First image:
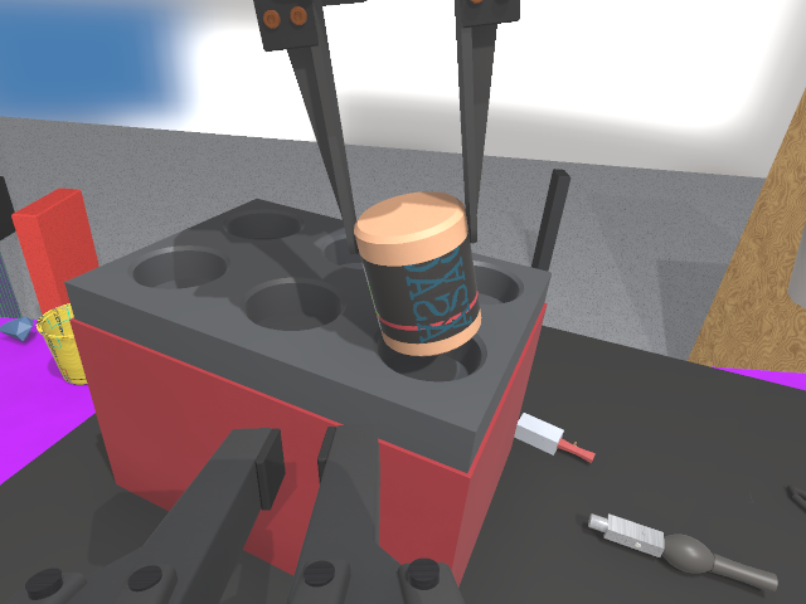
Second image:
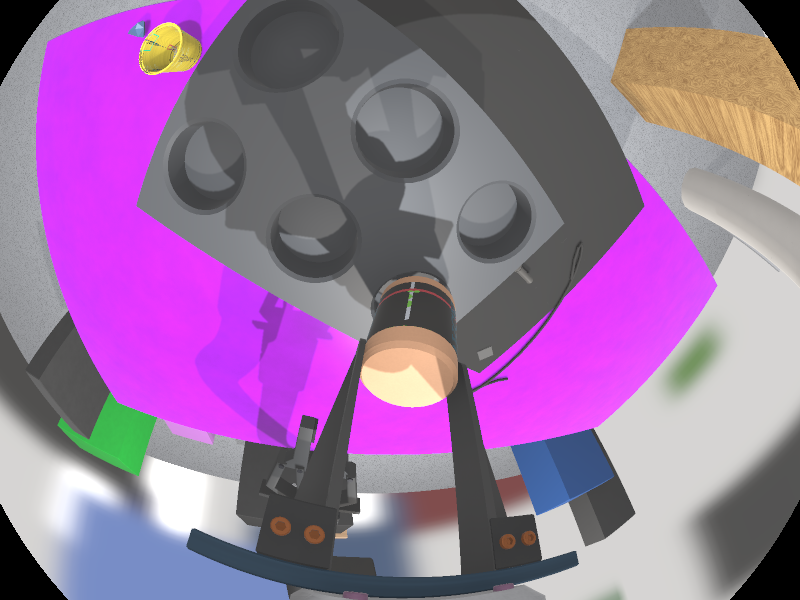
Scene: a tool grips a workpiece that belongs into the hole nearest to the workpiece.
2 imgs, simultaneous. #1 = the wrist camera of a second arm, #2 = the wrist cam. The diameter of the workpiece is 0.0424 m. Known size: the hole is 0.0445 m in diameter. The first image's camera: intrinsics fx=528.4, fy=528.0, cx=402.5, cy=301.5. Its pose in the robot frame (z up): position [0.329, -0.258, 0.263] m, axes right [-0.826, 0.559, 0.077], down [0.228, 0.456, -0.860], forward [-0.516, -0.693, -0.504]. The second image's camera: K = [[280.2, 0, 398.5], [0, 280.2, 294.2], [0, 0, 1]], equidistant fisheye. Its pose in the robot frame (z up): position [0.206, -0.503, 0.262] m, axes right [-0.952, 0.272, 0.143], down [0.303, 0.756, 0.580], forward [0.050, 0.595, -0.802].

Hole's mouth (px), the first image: [429, 345]
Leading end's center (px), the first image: [431, 327]
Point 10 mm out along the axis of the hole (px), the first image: [432, 325]
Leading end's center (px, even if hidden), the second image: [417, 307]
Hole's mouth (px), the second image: [412, 306]
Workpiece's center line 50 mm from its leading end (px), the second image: [407, 375]
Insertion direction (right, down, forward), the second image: [-0.14, -0.58, 0.80]
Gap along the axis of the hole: 6 mm
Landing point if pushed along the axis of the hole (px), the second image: [415, 301]
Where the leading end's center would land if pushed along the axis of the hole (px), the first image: [430, 339]
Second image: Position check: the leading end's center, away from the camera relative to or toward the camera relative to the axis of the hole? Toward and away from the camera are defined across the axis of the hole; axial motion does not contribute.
Toward
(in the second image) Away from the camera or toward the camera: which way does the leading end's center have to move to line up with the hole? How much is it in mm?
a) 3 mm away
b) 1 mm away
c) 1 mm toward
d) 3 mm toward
a
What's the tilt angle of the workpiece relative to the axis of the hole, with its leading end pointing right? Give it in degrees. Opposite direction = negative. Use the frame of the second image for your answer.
14
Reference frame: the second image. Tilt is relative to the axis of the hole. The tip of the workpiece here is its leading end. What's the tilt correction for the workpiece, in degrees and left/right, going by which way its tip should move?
14° left
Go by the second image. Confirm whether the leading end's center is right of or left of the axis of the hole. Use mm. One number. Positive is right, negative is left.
3
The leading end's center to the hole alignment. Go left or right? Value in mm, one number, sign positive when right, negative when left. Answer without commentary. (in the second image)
-3
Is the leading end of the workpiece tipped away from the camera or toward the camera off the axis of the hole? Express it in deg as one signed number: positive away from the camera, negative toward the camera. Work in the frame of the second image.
7
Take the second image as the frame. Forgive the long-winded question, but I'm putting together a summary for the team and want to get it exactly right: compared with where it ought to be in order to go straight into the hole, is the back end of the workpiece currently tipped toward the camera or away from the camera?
Toward
